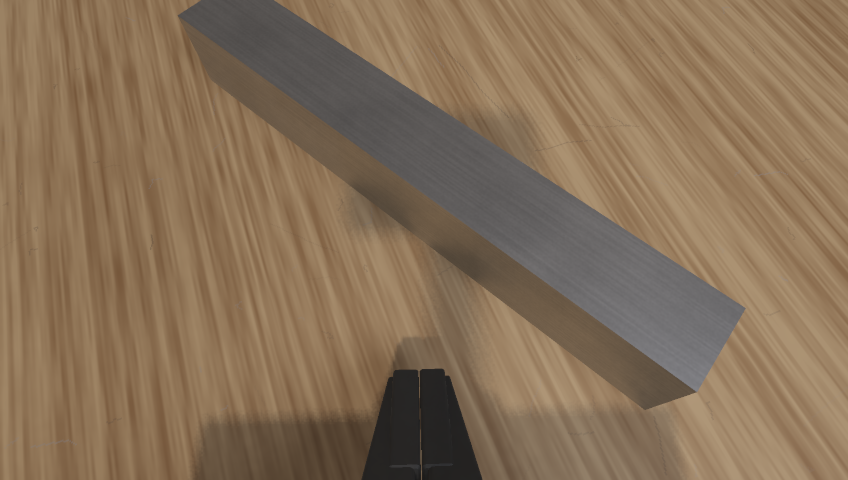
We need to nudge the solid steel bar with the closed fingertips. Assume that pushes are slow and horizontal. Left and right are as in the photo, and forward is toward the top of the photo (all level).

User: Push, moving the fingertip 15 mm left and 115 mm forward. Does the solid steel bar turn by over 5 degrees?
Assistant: Yes

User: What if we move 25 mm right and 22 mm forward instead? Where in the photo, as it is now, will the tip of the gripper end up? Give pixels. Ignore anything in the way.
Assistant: (508, 313)

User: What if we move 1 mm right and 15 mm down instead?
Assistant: (424, 402)
